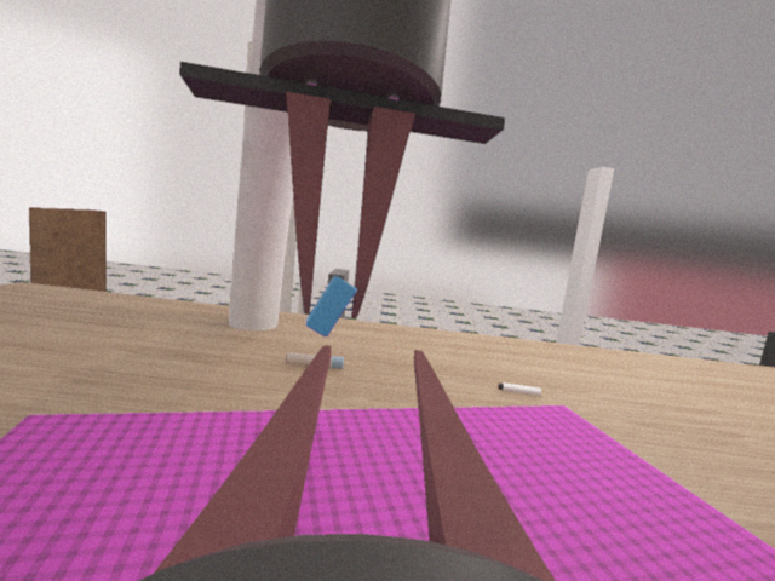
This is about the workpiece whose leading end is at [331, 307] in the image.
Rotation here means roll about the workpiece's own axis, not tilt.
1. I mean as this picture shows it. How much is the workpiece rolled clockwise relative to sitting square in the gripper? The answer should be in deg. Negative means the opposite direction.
+27

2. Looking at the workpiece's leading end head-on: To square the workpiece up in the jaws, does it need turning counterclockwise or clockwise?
Counterclockwise

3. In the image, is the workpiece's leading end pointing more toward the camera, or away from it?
Toward

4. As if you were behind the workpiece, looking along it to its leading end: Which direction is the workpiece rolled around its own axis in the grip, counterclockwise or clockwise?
Counterclockwise
